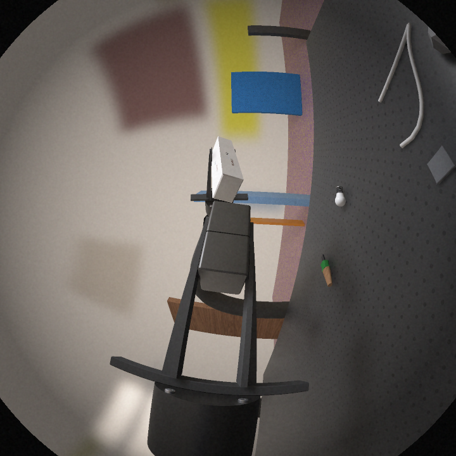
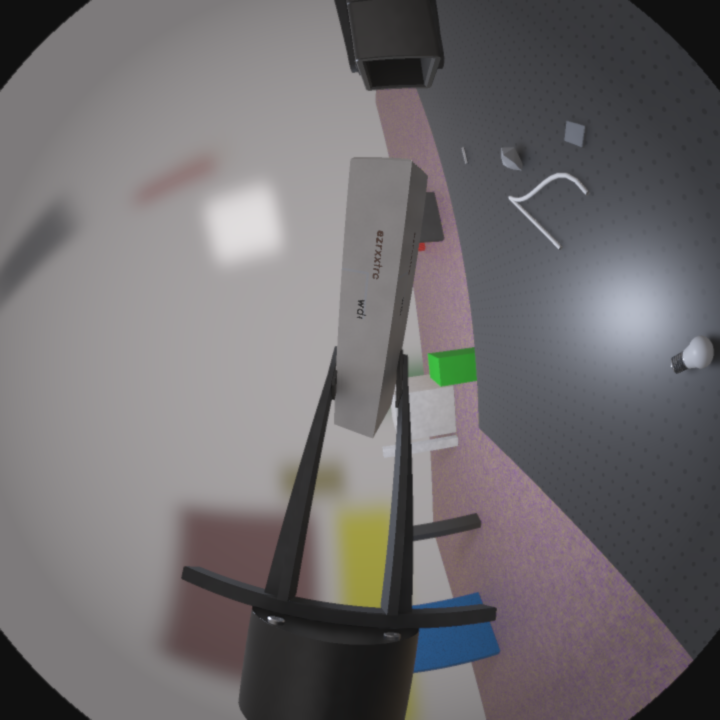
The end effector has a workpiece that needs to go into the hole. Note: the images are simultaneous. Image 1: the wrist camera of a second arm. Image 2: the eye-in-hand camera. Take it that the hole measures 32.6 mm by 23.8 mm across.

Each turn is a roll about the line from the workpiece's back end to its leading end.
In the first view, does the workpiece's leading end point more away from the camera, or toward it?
Toward
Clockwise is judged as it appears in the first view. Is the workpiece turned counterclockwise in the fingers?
No
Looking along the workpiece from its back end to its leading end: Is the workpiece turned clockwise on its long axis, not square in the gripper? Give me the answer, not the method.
No
